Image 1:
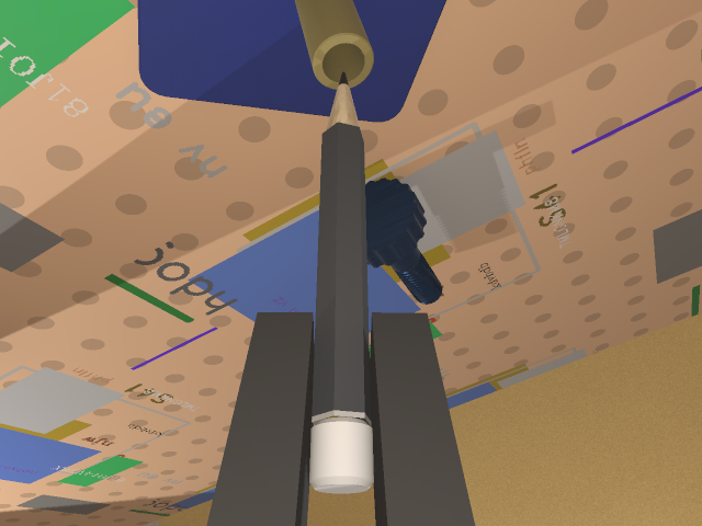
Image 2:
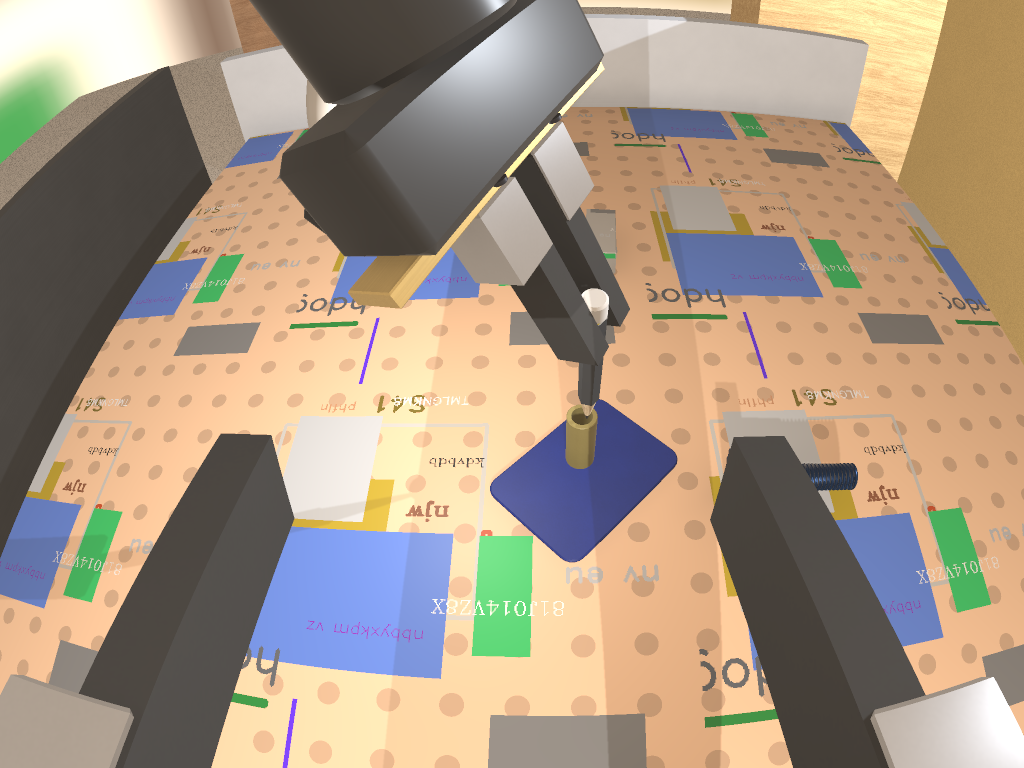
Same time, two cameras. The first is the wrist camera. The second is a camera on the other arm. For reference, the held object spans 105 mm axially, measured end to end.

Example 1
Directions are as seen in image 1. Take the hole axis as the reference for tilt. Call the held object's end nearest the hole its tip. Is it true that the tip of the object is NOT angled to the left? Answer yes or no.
yes

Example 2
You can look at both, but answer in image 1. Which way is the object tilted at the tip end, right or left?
Right

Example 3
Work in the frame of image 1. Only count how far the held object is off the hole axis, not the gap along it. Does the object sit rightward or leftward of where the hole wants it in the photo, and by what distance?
Leftward, 1 mm

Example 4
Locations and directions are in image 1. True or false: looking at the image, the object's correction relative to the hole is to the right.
True

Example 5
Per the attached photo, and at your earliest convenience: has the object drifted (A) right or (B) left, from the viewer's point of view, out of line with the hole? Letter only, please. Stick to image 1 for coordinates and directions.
B

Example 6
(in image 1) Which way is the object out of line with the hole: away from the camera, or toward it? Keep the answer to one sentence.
It is out of line away from the camera.

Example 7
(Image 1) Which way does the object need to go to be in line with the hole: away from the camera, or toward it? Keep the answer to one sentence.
It needs to go toward the camera.

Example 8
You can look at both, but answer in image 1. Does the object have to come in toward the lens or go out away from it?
in

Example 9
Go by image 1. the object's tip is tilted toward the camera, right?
yes

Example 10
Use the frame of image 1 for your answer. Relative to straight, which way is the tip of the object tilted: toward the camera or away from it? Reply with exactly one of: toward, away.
toward
